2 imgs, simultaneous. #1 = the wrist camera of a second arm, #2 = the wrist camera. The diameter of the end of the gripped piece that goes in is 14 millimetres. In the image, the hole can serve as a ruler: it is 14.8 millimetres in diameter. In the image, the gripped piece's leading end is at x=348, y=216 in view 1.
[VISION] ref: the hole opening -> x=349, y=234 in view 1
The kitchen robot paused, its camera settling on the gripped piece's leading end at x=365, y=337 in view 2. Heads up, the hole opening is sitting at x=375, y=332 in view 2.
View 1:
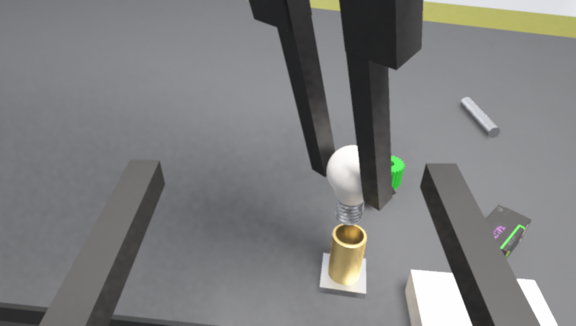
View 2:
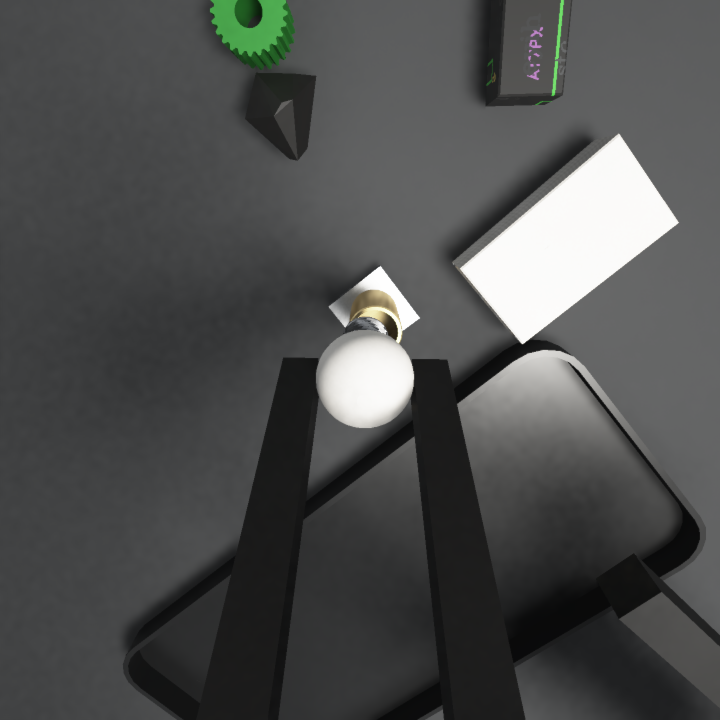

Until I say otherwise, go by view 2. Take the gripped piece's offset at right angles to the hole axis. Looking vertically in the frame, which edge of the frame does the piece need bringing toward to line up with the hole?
The bottom edge
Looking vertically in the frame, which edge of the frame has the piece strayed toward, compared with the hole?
The top edge
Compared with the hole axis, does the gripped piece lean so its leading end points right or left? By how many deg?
0°
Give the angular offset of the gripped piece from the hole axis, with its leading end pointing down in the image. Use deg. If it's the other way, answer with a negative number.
-5
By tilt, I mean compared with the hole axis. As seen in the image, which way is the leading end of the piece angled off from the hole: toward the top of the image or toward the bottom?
top
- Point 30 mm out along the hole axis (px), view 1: x=356, y=188
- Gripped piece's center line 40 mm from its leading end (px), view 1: x=354, y=152
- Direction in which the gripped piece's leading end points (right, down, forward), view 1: [0.03, 0.79, 0.61]
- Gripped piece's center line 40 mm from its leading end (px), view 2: x=364, y=399
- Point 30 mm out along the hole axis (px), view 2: x=376, y=362
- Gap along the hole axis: 10 mm
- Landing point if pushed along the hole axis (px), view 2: x=365, y=328
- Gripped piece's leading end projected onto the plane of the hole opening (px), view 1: x=346, y=230
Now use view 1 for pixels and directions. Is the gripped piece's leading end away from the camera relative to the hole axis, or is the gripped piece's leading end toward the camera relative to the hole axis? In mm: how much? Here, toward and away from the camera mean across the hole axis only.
Away, 3 mm
